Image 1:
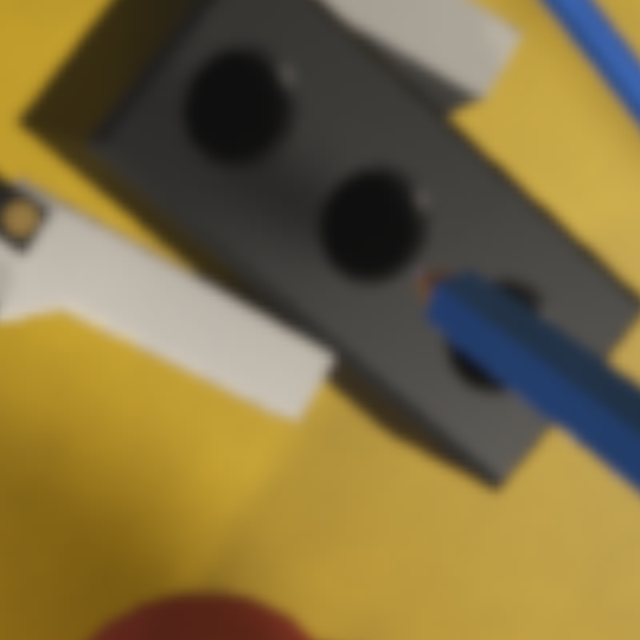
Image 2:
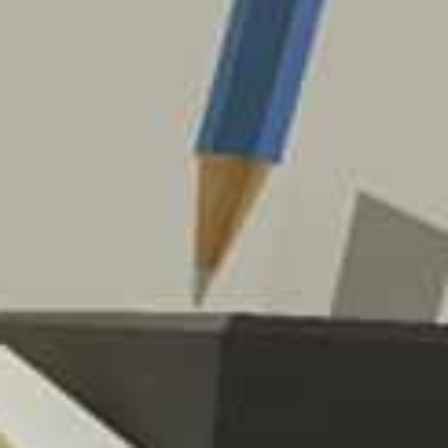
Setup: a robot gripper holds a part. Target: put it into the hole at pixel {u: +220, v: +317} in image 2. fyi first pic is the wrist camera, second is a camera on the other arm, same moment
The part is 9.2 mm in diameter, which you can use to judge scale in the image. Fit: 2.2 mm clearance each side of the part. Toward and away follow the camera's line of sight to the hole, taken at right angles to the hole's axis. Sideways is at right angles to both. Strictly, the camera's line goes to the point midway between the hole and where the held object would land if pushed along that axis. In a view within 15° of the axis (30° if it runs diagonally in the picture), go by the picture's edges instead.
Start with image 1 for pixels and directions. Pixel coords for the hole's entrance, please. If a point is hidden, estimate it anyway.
[374, 225]
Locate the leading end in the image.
[418, 273]
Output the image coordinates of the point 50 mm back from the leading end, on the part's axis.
[555, 375]
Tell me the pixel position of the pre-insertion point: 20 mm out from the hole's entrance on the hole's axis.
[444, 246]
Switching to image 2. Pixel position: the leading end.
[196, 307]
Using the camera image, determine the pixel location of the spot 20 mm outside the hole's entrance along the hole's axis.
[234, 140]
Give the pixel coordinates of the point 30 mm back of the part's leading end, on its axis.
[263, 57]
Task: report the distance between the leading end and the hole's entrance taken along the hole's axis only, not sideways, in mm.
1 mm
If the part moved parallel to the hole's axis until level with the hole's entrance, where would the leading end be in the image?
[195, 317]
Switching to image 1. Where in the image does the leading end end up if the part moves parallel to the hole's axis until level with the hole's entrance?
[414, 271]
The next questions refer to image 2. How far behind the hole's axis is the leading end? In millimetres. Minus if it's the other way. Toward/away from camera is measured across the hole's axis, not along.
8
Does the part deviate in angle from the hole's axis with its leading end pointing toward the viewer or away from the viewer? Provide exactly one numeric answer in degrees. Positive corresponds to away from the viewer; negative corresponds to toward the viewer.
1
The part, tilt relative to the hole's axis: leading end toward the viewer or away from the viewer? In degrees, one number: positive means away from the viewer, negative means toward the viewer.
1
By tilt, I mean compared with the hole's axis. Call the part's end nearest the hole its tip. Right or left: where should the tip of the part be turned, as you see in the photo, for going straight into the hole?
right
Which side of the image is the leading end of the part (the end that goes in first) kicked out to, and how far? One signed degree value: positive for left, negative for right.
9°
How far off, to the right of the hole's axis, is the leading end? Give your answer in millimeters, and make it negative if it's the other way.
-3
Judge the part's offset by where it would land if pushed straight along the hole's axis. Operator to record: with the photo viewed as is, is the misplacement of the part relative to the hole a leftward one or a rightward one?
Leftward
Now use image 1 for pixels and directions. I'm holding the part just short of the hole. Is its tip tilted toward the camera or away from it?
Away from the camera.
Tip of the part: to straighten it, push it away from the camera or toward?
Toward
